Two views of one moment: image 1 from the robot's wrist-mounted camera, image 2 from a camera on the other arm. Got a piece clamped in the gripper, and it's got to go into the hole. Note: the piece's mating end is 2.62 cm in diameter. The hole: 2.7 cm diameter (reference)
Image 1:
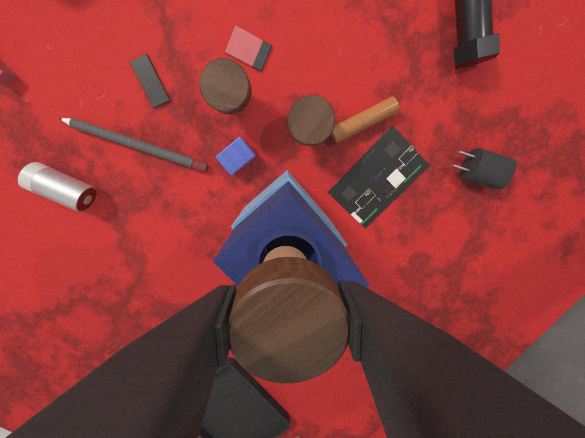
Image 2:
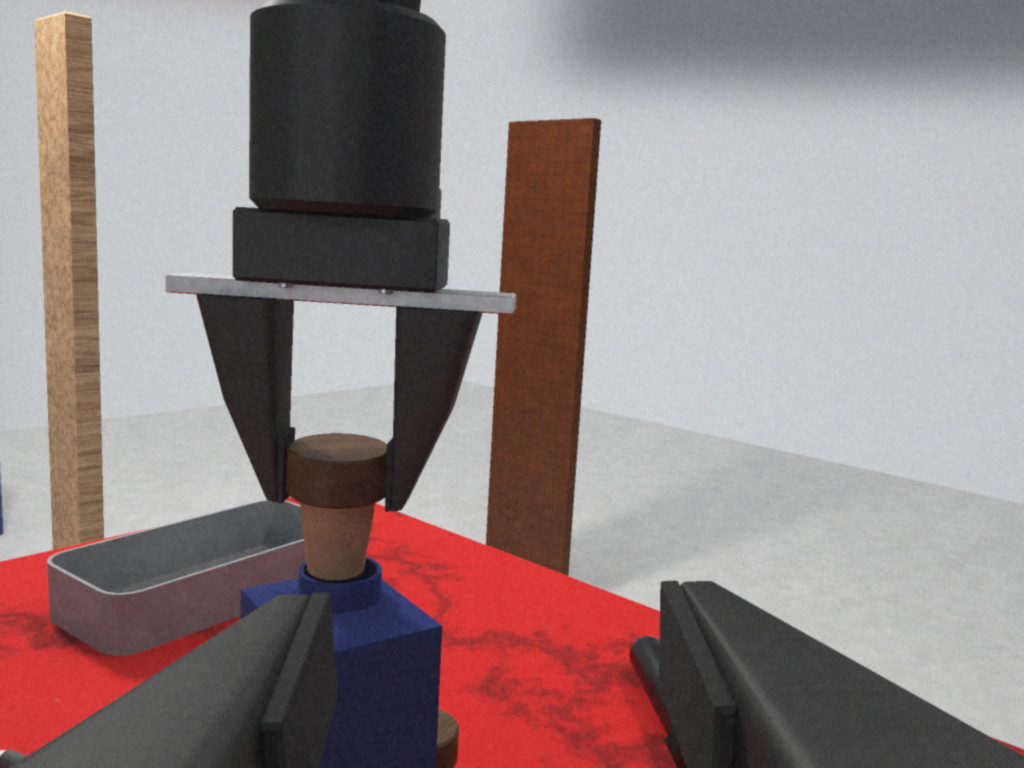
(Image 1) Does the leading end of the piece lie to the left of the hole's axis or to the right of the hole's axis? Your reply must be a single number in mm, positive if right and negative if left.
-1.5
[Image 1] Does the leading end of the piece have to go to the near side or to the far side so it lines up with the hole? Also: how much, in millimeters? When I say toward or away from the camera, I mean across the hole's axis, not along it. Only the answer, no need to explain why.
1.2 mm to the near side
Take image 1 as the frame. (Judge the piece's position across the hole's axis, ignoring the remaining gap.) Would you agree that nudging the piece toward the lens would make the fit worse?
No
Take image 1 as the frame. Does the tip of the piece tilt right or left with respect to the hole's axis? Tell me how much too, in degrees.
1° left
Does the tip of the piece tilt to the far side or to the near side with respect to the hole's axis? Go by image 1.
near side
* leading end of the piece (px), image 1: [285, 267]
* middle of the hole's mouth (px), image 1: [288, 264]
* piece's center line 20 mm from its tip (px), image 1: [286, 289]
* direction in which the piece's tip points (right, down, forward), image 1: [-0.05, -0.27, 0.96]
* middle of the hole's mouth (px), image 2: [340, 568]
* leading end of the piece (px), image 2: [335, 568]
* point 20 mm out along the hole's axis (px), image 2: [342, 516]
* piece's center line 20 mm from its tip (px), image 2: [337, 516]
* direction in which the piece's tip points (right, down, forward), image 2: [-0.07, 0.97, 0.21]
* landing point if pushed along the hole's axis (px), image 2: [335, 569]
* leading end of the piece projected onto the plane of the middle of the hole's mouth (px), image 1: [285, 266]
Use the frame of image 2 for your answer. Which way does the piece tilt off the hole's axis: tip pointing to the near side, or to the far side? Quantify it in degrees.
2° to the far side
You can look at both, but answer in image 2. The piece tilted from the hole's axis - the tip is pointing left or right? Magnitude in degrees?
1° left
